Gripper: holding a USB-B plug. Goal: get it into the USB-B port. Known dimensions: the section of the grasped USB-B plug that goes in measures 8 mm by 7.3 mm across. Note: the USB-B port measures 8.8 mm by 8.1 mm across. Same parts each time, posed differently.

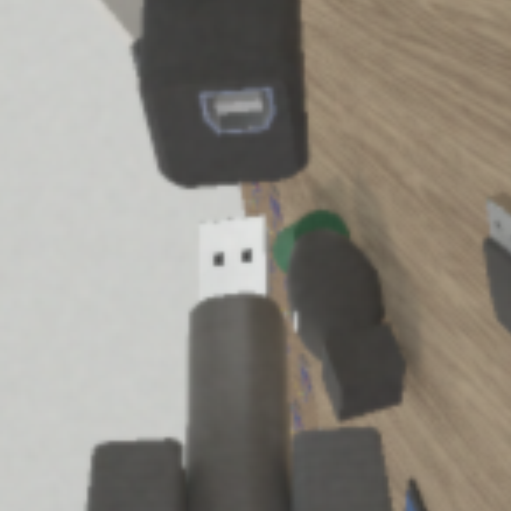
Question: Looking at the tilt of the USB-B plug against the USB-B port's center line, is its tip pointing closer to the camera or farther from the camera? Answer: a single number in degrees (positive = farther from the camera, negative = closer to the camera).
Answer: 0

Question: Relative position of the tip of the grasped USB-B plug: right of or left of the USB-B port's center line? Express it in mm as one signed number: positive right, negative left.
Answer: -0.4
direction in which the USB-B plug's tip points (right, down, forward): [-0.07, -0.70, 0.71]

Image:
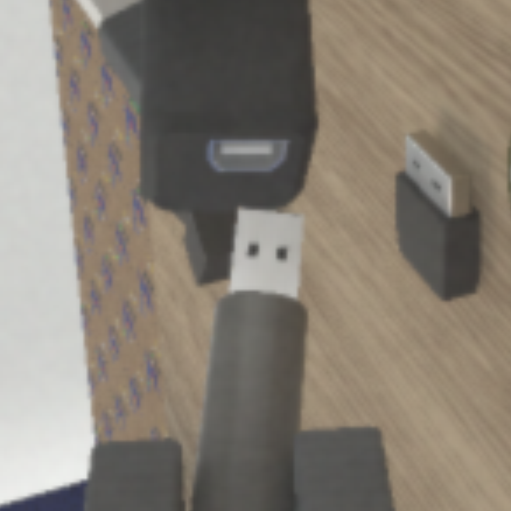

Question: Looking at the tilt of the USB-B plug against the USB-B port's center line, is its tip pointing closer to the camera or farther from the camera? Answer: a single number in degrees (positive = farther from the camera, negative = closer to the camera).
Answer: 7

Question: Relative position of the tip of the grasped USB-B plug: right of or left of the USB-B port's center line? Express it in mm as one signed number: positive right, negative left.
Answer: 2.4
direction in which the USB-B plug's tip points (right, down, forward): [0.05, -0.75, 0.66]

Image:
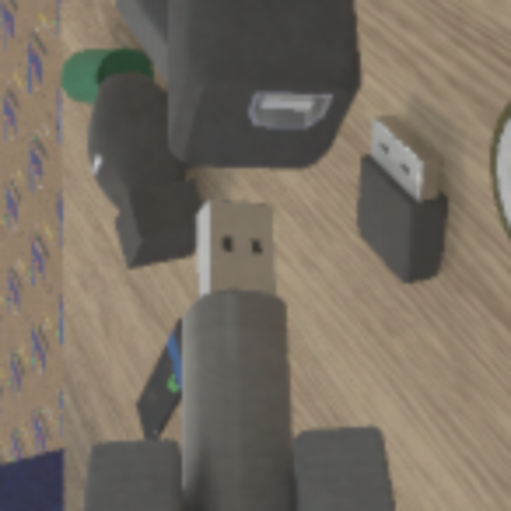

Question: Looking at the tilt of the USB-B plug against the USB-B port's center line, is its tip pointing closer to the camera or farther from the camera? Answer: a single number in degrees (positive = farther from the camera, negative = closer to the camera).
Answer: 0

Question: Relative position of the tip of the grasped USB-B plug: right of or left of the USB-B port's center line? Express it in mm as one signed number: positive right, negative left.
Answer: -7.6
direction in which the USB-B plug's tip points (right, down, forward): [-0.07, -0.83, 0.56]

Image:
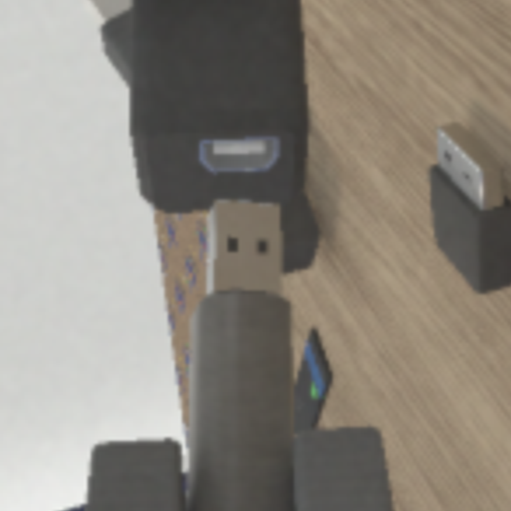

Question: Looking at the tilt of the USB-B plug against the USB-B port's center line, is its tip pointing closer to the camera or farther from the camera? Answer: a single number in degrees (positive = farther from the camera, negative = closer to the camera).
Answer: 1

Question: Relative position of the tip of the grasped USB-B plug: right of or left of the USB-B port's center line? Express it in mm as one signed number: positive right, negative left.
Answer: 0.1
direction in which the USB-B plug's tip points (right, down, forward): [-0.04, -0.82, 0.57]

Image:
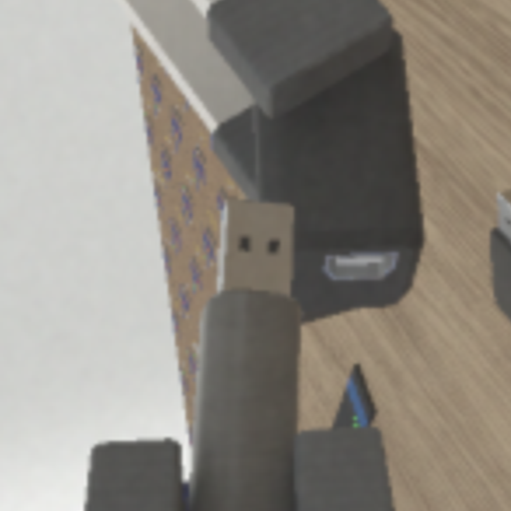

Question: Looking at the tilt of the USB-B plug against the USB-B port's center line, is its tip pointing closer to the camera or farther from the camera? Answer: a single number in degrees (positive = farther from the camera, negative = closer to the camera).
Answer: 0

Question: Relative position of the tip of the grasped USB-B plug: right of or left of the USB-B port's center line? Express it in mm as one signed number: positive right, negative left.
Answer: -13.1
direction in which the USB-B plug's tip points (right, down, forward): [0.01, -0.82, 0.57]
